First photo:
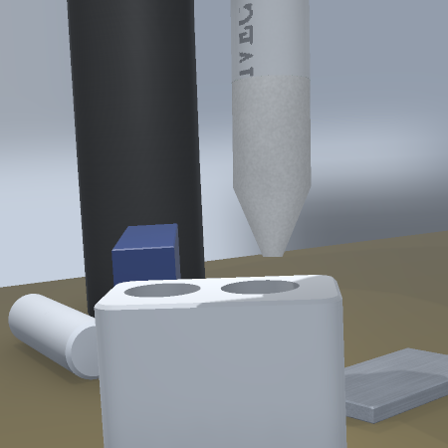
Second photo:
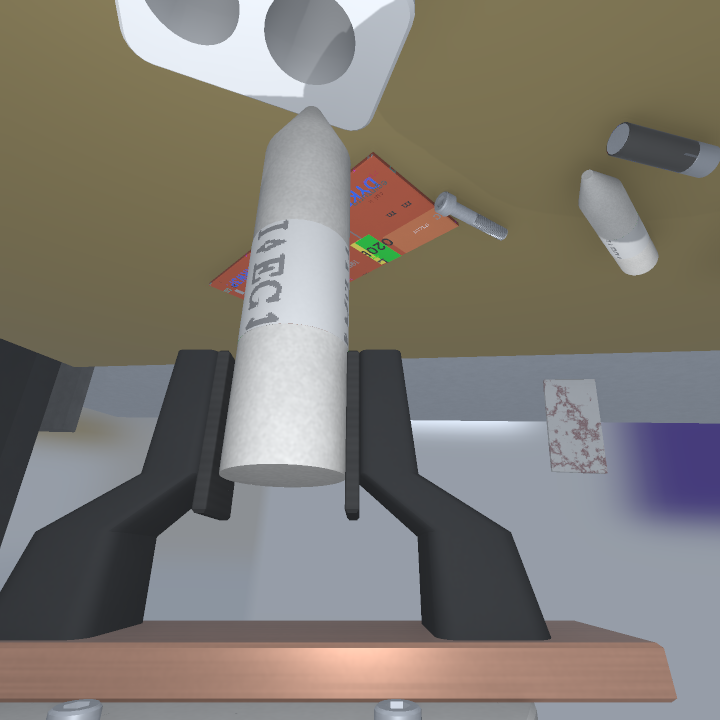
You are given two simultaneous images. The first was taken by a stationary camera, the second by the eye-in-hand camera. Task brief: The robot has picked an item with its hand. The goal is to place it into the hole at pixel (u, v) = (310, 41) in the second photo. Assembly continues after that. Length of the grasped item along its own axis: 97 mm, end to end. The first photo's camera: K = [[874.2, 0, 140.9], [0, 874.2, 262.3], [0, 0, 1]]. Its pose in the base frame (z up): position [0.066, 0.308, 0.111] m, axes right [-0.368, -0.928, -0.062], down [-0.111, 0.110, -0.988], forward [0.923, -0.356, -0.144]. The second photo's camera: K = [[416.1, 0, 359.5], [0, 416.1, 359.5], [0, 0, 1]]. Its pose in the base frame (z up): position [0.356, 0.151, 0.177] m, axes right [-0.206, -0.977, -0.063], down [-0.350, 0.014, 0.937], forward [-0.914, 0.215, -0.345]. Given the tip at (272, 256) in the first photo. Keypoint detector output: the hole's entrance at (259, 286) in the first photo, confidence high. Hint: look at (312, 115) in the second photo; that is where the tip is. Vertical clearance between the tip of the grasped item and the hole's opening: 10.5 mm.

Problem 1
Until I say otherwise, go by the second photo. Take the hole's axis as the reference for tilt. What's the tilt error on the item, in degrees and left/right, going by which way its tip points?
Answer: 2° left
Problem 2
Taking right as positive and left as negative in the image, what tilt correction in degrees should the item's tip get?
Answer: 2°
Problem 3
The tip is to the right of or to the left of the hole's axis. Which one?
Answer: Right
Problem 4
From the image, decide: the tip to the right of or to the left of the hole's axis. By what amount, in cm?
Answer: 0.33 cm right
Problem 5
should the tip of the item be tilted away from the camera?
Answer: no
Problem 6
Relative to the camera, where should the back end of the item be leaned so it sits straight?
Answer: Away from the camera
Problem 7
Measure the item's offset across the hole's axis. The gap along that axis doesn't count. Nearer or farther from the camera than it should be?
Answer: farther
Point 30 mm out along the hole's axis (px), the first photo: (255, 184)
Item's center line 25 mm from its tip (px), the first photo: (271, 166)
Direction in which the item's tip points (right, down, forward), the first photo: [0.02, 1.00, 0.03]
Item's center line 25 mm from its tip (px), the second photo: (307, 180)
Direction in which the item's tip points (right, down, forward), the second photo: [0.00, -0.90, 0.44]
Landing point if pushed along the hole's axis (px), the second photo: (316, 88)
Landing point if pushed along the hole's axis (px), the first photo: (274, 293)
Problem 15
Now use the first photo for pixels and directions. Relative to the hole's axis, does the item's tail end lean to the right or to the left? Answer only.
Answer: Right
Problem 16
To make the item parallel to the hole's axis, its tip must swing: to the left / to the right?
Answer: Right
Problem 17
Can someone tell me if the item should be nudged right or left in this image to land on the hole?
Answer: It should be nudged left.
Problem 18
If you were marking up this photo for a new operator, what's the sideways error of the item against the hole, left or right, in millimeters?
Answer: Right, 4.0 mm
